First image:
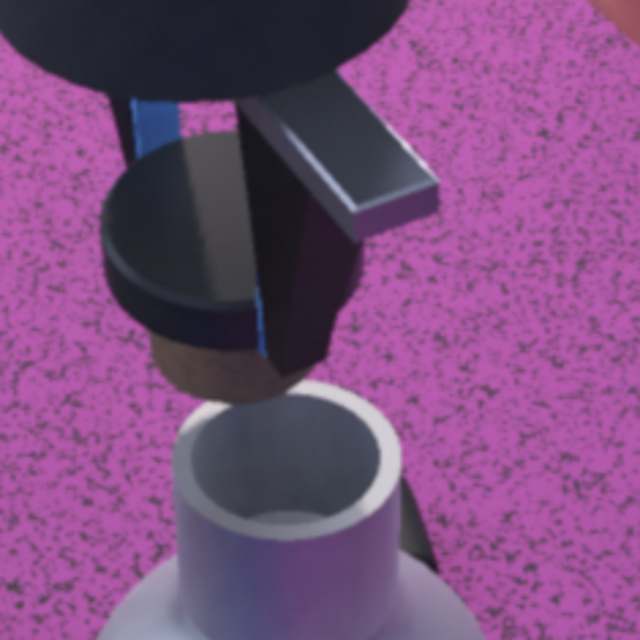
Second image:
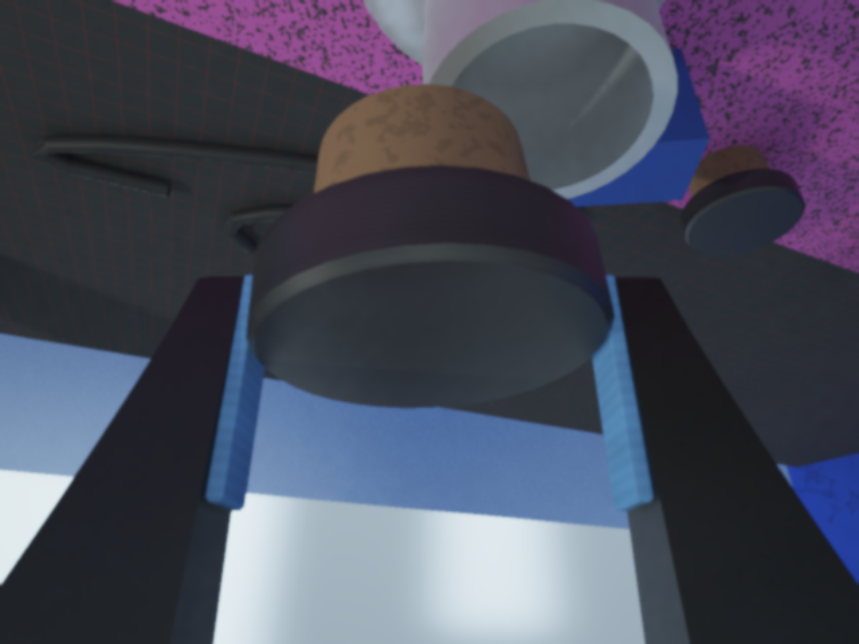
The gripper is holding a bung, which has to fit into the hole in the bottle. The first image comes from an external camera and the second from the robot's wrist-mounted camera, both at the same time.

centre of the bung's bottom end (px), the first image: [236, 341]
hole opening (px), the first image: [285, 456]
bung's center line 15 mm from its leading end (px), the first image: [234, 274]
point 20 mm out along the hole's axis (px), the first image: [283, 362]
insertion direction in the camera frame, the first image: [0.04, 0.79, 0.62]
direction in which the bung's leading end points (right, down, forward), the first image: [0.03, 0.74, 0.67]
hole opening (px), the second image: [544, 121]
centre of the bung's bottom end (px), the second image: [421, 168]
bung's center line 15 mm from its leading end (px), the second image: [426, 258]
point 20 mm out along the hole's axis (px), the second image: [557, 228]
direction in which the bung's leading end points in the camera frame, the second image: [-0.05, -0.89, 0.45]
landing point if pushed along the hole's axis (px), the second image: [422, 117]
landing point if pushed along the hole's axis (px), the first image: [237, 388]
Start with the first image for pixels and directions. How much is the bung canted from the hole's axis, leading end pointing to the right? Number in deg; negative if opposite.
0
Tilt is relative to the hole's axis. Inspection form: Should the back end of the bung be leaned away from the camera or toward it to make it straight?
The back end should be leaned 4° away from the camera.
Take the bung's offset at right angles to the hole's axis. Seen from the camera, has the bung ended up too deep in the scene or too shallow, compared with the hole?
Too deep
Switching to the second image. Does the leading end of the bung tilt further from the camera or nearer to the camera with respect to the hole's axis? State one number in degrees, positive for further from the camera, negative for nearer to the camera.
-2
